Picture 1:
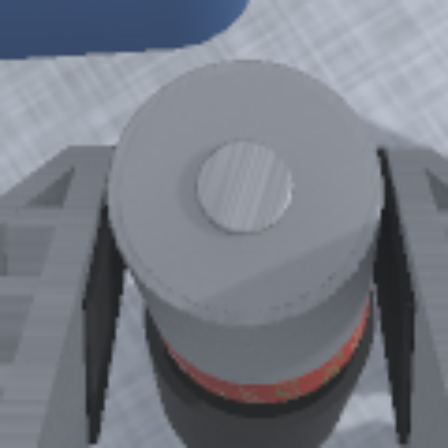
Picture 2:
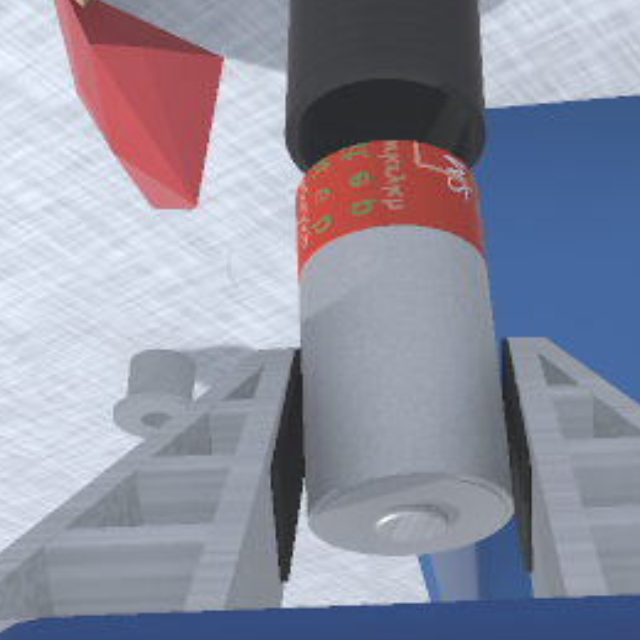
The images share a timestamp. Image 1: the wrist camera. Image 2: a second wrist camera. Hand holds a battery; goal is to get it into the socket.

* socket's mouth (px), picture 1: [259, 314]
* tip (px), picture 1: [261, 297]
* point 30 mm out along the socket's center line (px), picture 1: [265, 261]
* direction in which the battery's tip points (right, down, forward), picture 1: [0.05, 0.28, 0.96]
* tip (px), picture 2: [386, 196]
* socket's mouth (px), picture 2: [385, 139]
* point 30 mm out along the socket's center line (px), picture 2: [387, 312]
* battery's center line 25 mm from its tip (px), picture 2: [397, 346]
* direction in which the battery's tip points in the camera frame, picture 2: [-0.06, -0.86, 0.50]
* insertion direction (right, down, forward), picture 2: [-0.01, -0.87, 0.50]
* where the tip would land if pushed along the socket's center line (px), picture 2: [385, 139]
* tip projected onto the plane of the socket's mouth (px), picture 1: [259, 314]
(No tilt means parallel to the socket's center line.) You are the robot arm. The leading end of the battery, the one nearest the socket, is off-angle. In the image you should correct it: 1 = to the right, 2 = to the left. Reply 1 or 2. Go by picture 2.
1
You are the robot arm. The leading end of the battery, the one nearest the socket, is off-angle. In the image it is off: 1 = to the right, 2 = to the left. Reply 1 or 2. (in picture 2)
2
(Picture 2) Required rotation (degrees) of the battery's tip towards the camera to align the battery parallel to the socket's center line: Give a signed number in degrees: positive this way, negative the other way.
0
